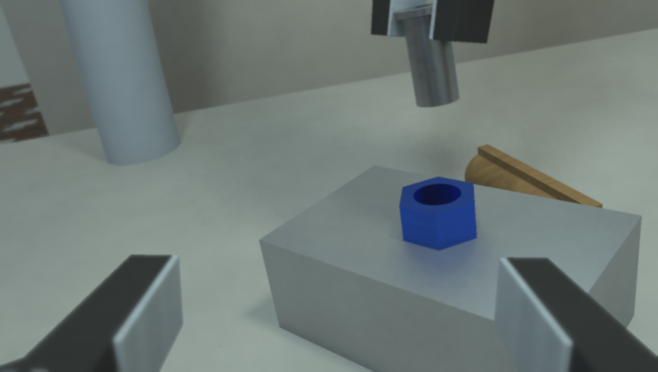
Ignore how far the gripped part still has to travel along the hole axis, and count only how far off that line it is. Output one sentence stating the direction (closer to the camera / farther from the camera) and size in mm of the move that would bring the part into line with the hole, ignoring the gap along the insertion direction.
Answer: Move it 3 mm closer to the camera.
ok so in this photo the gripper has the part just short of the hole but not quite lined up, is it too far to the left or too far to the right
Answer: too far to the right
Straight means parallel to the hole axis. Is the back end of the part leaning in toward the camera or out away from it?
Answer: away
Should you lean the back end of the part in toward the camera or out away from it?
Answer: toward
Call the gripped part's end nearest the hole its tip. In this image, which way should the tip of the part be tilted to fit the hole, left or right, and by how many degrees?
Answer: Left, 4 degrees
